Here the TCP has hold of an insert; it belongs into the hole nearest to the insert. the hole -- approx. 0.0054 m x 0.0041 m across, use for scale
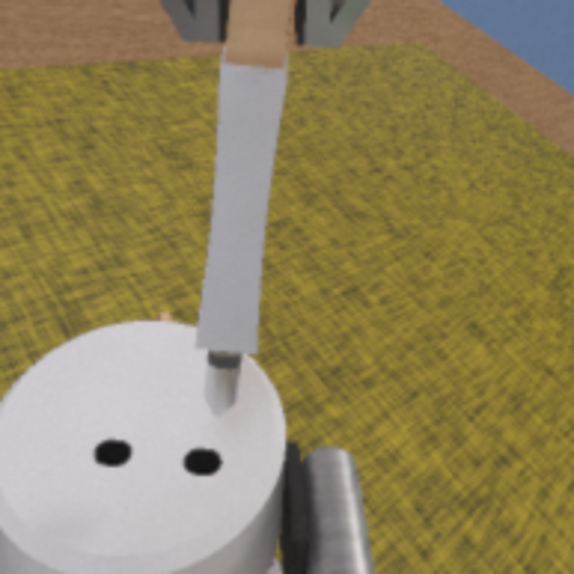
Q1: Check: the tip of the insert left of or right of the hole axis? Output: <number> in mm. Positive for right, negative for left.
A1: 2.2

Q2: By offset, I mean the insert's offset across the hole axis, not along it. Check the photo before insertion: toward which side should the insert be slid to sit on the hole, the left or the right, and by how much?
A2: The left, 2.2 mm

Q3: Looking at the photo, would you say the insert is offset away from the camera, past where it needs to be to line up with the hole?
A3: No

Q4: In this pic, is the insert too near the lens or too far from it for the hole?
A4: Too near

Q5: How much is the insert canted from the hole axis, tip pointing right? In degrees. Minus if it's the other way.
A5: -3

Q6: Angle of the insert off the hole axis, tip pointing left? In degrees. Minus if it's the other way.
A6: 3

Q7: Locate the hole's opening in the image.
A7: (202, 461)

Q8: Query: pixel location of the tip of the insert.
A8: (219, 411)

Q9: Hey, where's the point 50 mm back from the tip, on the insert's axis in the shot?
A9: (251, 93)

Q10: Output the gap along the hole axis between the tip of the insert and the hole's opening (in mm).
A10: 10.3 mm

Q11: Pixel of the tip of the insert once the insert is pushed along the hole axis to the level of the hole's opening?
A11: (217, 468)

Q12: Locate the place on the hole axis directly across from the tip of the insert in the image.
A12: (203, 404)
